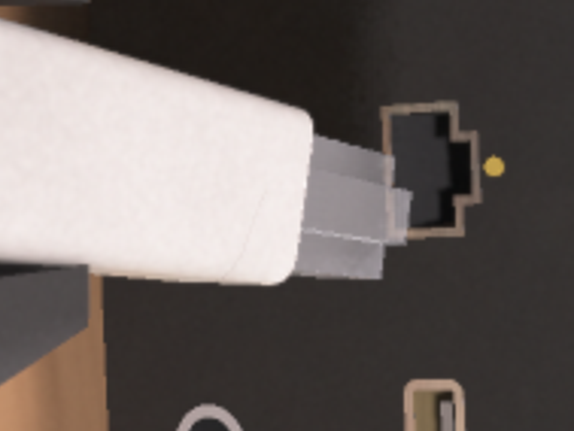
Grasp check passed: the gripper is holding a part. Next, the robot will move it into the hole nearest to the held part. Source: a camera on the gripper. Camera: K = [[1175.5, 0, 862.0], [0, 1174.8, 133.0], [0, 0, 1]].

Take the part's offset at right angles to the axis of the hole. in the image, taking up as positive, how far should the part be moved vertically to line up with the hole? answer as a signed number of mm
+4.2 mm
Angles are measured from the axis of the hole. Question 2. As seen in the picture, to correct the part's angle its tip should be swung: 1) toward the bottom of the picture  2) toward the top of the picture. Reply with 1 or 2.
2
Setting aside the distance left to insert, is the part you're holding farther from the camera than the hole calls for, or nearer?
Nearer
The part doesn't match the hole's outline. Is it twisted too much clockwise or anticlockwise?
clockwise
